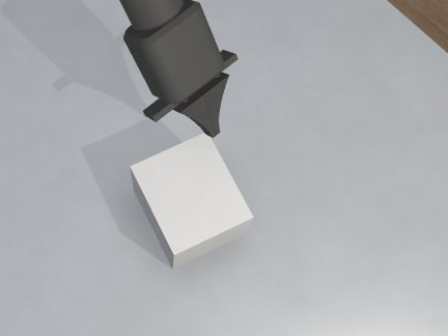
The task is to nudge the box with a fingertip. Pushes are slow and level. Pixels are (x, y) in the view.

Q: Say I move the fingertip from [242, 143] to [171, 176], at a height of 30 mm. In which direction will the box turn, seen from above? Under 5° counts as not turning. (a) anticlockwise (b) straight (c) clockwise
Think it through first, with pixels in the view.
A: In the view, it goes mostly left.
The center of mass is at [189, 203].
The push's line passes above the center of mass.
Pushing left, above the center of mass, turns it counterclockwise.
Answer: a
